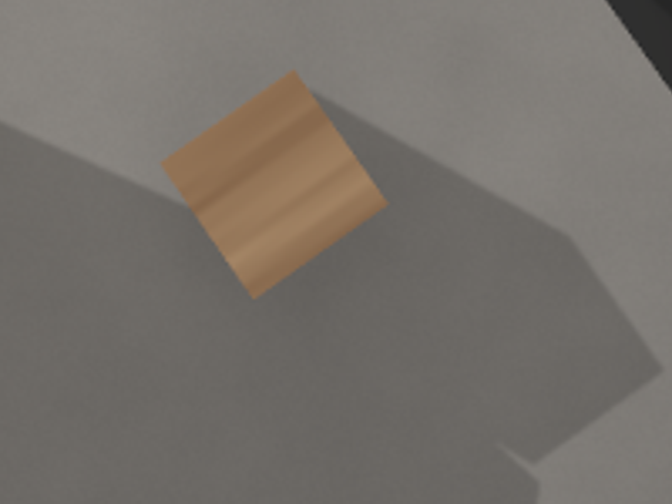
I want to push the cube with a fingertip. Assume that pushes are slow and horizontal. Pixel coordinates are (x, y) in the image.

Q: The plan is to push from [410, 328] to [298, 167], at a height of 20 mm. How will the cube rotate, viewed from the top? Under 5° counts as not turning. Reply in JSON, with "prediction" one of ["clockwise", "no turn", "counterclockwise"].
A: {"prediction": "counterclockwise"}
